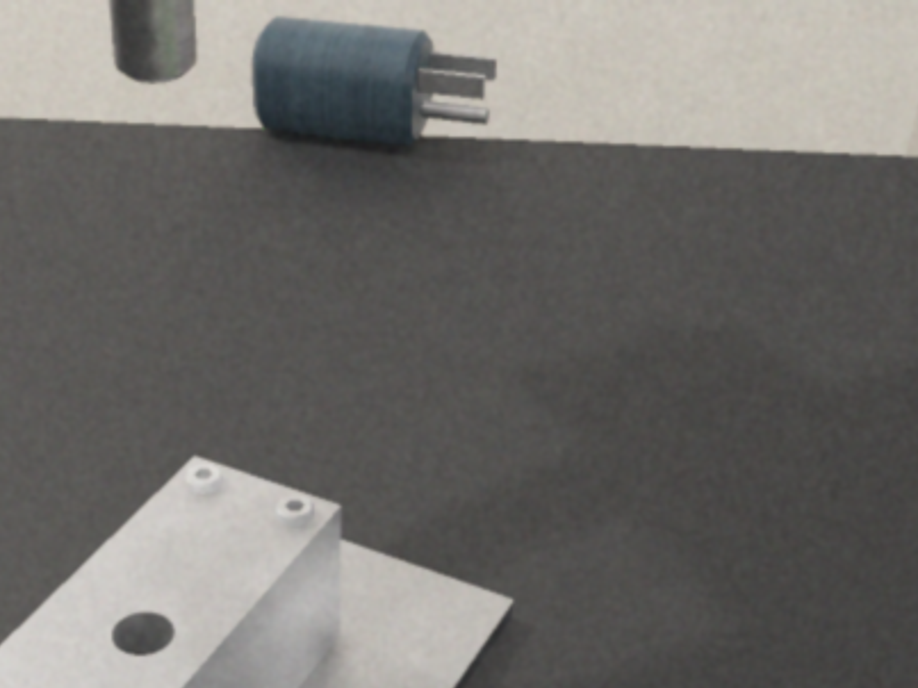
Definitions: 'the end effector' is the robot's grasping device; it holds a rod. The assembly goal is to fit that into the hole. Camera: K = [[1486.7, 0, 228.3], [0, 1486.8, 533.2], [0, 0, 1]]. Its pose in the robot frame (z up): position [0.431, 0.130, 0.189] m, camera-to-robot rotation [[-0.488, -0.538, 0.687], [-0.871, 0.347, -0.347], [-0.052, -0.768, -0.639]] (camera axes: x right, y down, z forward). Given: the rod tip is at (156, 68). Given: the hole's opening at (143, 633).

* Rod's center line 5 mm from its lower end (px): (153, 26)
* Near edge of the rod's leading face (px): (158, 83)
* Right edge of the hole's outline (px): (175, 629)
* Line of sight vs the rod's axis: 64°
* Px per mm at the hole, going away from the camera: 4.5
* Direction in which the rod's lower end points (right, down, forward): [0.04, 0.73, 0.68]
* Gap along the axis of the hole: 88.2 mm
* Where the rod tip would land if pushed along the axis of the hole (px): (204, 631)

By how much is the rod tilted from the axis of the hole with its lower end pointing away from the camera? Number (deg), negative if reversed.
+4

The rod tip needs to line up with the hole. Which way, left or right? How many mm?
Left, 9.3 mm

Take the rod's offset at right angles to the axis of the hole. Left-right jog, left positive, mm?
9.3 mm

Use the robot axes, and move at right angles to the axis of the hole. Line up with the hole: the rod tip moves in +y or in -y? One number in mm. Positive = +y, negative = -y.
+8.1

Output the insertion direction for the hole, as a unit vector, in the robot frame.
[0.00, 0.00, -1.00]

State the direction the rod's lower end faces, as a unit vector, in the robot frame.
[0.06, -0.02, -1.00]

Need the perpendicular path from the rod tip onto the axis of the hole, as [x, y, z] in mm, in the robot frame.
[4.6, 8.1, 0.0]

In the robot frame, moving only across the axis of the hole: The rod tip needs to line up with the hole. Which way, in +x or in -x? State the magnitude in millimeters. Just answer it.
+x, 4.6 mm
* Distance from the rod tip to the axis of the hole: 9.3 mm
